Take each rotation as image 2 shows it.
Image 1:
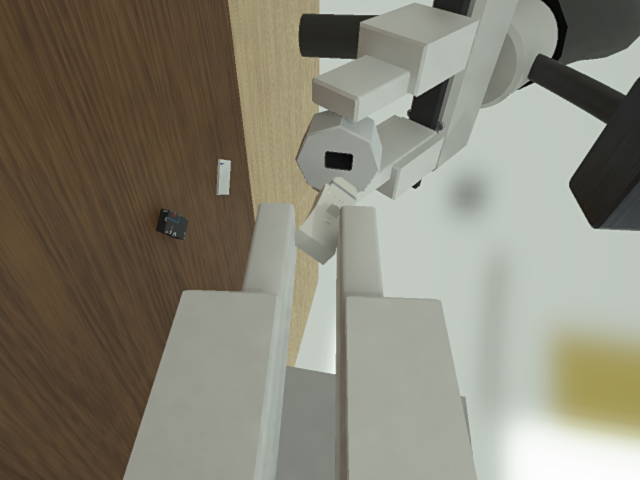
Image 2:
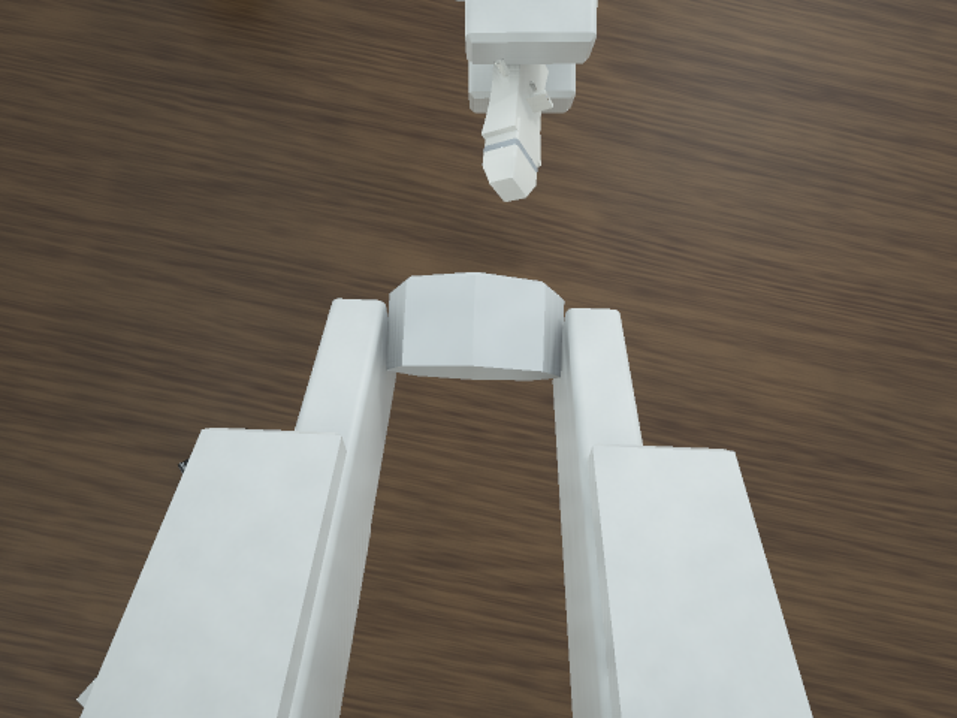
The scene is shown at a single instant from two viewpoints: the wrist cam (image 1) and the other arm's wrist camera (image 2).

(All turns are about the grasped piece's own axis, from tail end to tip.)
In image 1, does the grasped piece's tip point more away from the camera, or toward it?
Away
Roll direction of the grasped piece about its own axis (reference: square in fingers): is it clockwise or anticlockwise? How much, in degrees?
30 degrees anticlockwise
